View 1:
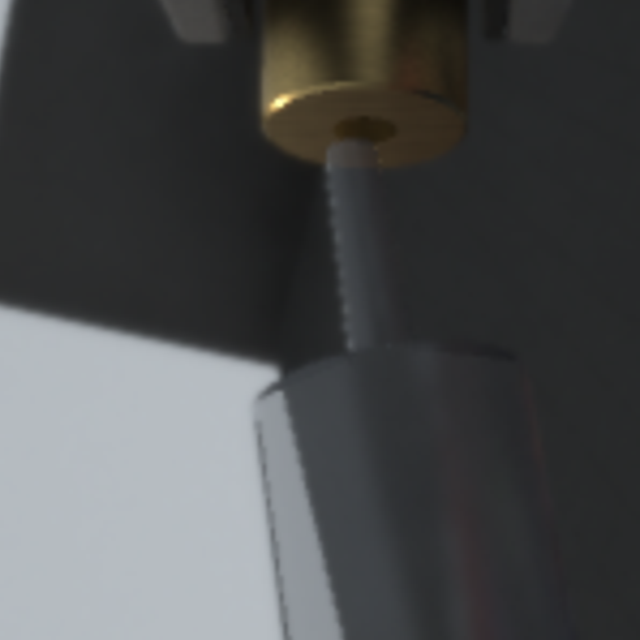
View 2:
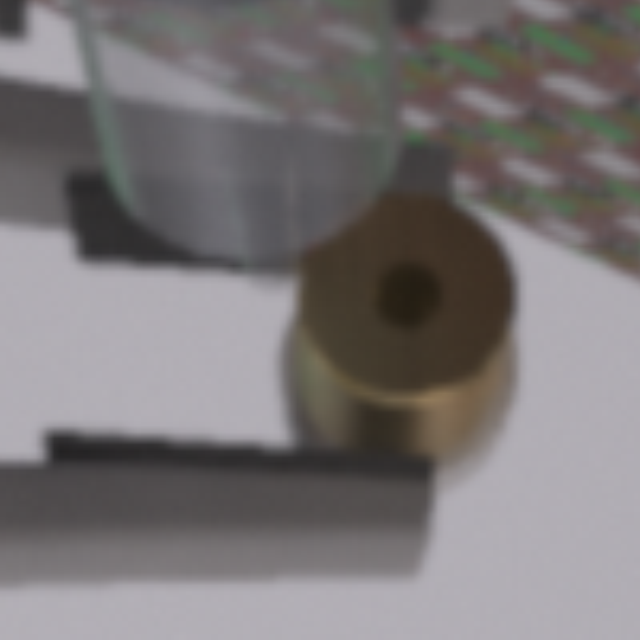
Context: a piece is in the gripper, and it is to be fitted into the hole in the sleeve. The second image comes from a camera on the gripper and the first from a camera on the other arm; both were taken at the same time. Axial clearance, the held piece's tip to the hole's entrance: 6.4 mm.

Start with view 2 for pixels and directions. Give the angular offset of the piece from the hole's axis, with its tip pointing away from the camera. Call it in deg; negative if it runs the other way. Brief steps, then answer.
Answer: Tip at [271, 268]
30 mm back along its center line: [241, 48]
If it were straight, that would be at [266, 115]
The difference has a component of 68.9 px away from the camera
At about 14.21 px/mm, that's 68.9 / 14.21 = 4.8 mm
Its back end leans asin(4.8 / 30) = 9° that way, so its tip points towards the camera
Final answer: -9
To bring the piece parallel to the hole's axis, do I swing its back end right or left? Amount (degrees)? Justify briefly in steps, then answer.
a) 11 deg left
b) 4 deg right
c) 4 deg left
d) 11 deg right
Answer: Tip at [271, 268]
30 mm back along its center line: [241, 48]
If it were straight, that would be at [266, 115]
The difference has a component of 28.3 px left
At about 15.05 px/mm, that's 28.3 / 15.05 = 1.9 mm
Its back end leans asin(1.9 / 30) = 4° that way, so its tip points right
Final answer: b
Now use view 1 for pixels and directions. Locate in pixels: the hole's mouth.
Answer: [365, 130]
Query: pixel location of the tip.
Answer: [351, 151]
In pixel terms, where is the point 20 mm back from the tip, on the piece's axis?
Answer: [388, 387]
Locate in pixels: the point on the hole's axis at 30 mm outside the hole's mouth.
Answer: [360, 470]
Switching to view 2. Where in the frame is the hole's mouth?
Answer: [407, 294]
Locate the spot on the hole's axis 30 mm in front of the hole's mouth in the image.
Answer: [424, 150]
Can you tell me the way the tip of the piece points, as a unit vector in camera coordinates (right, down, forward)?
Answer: [0.12, 0.33, 0.94]
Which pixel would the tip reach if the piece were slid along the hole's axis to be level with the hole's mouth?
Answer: [272, 296]
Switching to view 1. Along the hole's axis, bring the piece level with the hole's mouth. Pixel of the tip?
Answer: [352, 76]
